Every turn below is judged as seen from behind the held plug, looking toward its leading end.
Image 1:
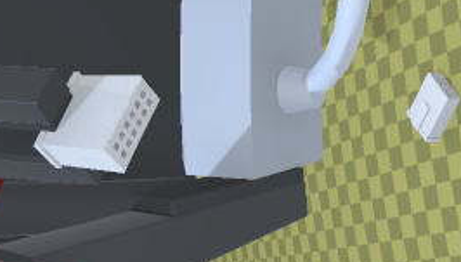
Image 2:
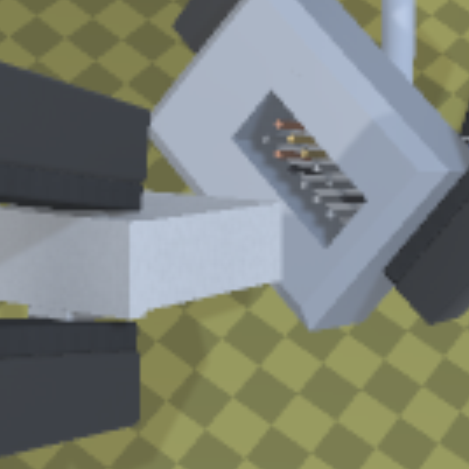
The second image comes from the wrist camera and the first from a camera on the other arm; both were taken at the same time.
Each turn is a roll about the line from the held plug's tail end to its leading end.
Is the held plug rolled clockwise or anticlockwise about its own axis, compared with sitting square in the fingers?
Clockwise
